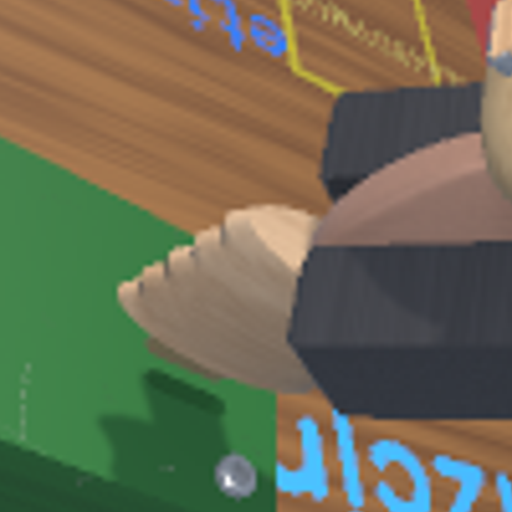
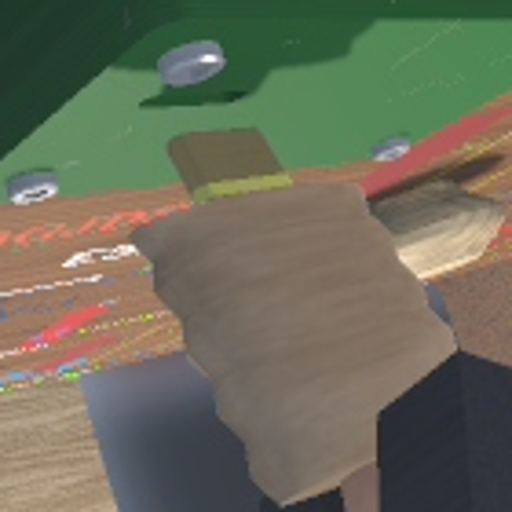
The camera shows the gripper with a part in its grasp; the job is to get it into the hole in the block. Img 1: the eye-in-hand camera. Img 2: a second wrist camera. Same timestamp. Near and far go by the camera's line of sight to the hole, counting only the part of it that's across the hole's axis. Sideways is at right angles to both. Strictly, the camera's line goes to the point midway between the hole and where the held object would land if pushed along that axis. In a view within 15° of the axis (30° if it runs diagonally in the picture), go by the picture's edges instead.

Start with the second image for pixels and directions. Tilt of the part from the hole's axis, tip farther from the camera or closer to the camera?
farther

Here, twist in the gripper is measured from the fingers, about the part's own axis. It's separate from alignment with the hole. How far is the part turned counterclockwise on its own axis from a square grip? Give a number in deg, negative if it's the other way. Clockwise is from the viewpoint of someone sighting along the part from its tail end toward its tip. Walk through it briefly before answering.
Across its tip, its midline runs from (207, 145) to (219, 129)
Square in the fingers, that would run from (207, 145) to (219, 129)
So it's rolled about 0°
Answer: 0

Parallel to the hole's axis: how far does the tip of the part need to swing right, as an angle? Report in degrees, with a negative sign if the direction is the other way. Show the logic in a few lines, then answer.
Tip at (213, 137)
20 mm back along its center line: (338, 357)
If it were straight, that would be at (291, 384)
The difference has a component of 51.7 px right
At about 13.81 px/mm, that's 51.7 / 13.81 = 3.7 mm
Its tail end leans asin(3.7 / 20) = 11° that way, so its tip points left
Answer: 11

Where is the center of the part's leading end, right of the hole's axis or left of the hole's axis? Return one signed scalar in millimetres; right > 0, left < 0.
0.6

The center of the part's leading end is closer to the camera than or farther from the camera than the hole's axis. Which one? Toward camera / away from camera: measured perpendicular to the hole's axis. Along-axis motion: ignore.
farther

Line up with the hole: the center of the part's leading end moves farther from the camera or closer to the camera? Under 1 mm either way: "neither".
closer
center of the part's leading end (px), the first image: (183, 358)
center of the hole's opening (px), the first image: (187, 393)
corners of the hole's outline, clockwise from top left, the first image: (148, 365), (226, 400), (225, 419), (146, 385)
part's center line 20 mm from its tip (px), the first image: (298, 299)
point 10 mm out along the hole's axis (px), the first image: (245, 345)
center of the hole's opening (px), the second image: (194, 99)
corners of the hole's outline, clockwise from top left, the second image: (133, 108), (150, 95), (251, 90), (233, 103)
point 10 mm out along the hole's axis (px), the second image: (232, 223)
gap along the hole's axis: 2.5 mm
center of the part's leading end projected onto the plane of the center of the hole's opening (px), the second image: (204, 107)
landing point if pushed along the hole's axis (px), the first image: (169, 370)
